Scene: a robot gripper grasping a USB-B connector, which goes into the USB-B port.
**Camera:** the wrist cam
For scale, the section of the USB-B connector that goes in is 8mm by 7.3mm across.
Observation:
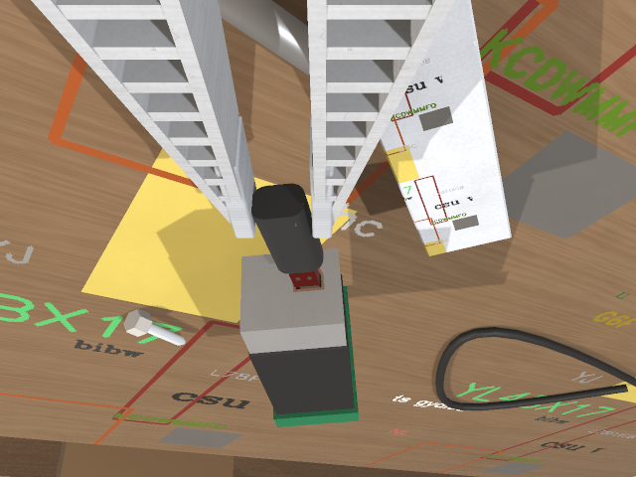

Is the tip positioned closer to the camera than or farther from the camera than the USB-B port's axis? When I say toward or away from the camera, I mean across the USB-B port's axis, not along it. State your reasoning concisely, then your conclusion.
Tip at [307, 276], USB-B port at [308, 278]
Gap along the axis ≈ 6.0 mm
Pushed straight in, it lands at [309, 285]
Its miss has a component of 7.3 px closer to the camera
Scale that way ≈ 2.66 px/mm
Offset = 7.3 / 2.66 = 2.7 mm
=> Closer
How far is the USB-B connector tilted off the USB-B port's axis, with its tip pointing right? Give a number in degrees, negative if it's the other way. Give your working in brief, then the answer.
Tip at [307, 276]
30 mm back along its center line: [287, 227]
If it were straight, that would be at [296, 222]
The difference has a component of 9.6 px left
At about 3.64 px/mm, that's 9.6 / 3.64 = 2.6 mm
Its rear end leans asin(2.6 / 30) = 5° that way, so its tip points right
=> 5
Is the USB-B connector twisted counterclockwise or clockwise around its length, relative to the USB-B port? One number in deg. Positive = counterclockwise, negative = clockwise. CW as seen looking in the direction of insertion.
-3
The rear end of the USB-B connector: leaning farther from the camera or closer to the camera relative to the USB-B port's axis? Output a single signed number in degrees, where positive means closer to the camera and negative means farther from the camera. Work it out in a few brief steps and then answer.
Tip at [307, 276]
30 mm back along its center line: [287, 227]
If it were straight, that would be at [296, 222]
The difference has a component of 2.3 px closer to the camera
At about 2.97 px/mm, that's 2.3 / 2.97 = 0.8 mm
Its rear end leans asin(0.8 / 30) = 2° that way, so its tip points farther from the camera
=> 2
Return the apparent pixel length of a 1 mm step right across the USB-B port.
3.0
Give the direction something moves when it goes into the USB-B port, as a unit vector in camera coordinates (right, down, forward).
[0.07, 0.55, 0.83]
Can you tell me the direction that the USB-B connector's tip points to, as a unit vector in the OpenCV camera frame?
[0.15, 0.51, 0.85]
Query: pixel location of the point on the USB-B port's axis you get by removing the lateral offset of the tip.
[306, 269]
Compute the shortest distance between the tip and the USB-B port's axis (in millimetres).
2.7 mm
